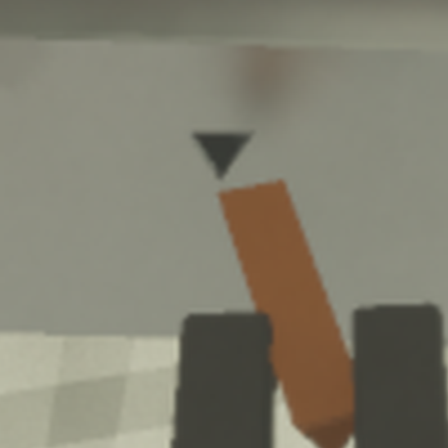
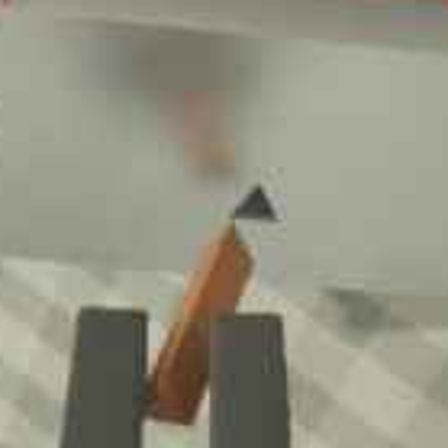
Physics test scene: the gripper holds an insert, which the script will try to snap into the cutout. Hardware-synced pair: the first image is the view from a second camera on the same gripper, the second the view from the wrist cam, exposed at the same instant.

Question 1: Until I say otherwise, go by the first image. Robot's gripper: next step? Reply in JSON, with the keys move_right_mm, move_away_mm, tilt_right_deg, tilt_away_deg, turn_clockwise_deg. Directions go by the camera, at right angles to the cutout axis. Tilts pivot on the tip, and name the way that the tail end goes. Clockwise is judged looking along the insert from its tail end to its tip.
{"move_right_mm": -3.8, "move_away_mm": 0.3, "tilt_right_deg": -14, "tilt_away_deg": 0, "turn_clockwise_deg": 5}
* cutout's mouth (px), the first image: (219, 149)
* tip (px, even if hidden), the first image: (251, 199)
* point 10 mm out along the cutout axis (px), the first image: (214, 202)
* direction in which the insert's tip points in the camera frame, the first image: [-0.23, -0.67, 0.70]
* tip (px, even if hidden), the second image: (230, 243)
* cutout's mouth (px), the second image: (255, 207)
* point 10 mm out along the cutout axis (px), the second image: (258, 248)
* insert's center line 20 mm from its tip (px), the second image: (196, 326)
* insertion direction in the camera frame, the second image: [0.01, -0.55, 0.83]
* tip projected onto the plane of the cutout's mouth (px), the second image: (229, 205)
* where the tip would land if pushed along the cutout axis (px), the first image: (254, 149)
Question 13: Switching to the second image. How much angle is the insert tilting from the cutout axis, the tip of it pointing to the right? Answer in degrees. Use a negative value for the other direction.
+14
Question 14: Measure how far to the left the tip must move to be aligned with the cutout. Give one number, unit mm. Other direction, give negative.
-4
